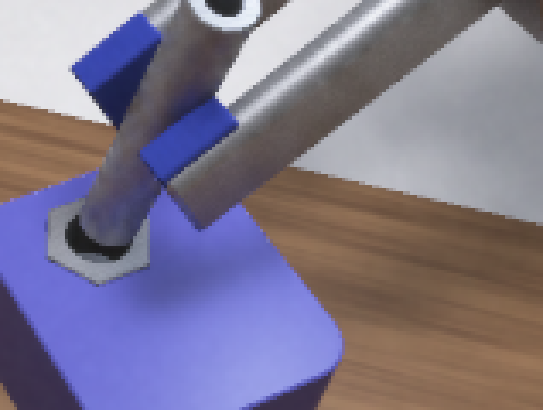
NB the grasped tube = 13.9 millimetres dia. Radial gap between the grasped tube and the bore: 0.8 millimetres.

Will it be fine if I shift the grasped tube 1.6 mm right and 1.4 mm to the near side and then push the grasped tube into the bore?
Not yet. That move goes the wrong way. Swing the grasped tube's tail end 9 degrees left and 5 degrees to the far side, pivoting on its leading end. Shift the grasped tube 1.6 mm left and 1.4 mm to the near side. Then slide it straight in.

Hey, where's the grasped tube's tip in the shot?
(109, 220)

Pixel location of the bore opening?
(98, 236)

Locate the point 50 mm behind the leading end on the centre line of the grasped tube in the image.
(179, 86)

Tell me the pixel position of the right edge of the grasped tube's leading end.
(138, 228)

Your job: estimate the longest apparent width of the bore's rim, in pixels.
68 px

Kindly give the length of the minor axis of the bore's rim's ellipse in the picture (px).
52 px

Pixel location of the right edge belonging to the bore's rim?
(132, 242)

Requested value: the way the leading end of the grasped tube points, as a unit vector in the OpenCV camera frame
[-0.16, 0.49, 0.86]

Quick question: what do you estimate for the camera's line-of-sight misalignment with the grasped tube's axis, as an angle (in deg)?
35 degrees

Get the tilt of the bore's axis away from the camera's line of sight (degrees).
39 degrees

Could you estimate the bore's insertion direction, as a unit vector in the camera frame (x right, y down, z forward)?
[-0.03, 0.60, 0.80]

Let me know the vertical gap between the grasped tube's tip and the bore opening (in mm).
4.7 mm

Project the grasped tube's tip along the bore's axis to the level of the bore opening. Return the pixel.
(106, 232)
